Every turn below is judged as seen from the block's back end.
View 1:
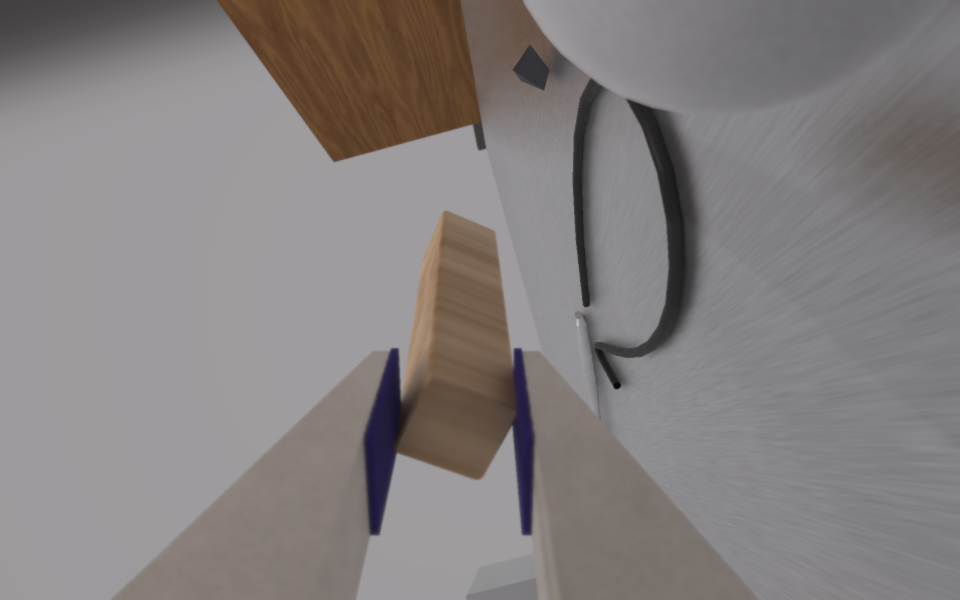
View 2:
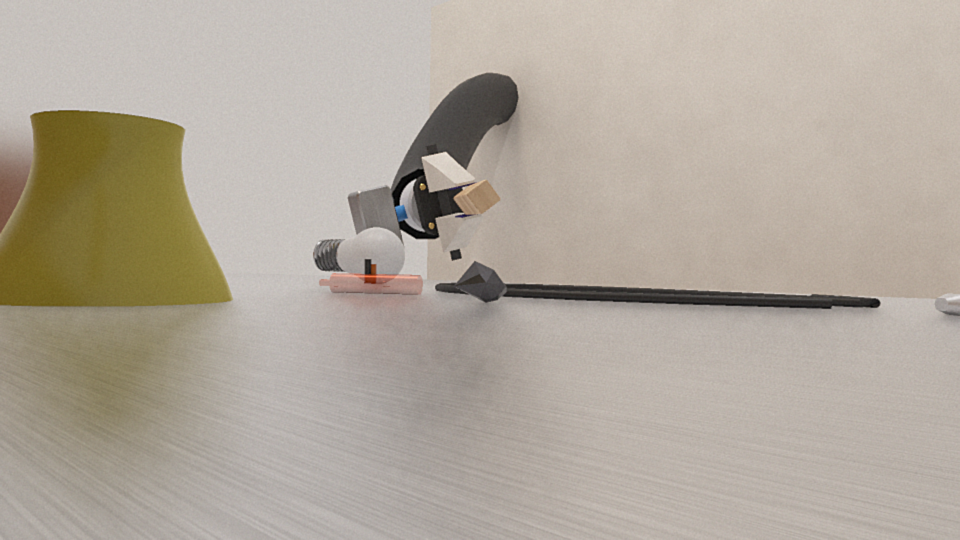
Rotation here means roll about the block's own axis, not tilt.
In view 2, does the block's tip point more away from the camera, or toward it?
Toward
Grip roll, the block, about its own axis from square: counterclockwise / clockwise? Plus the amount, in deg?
24° clockwise
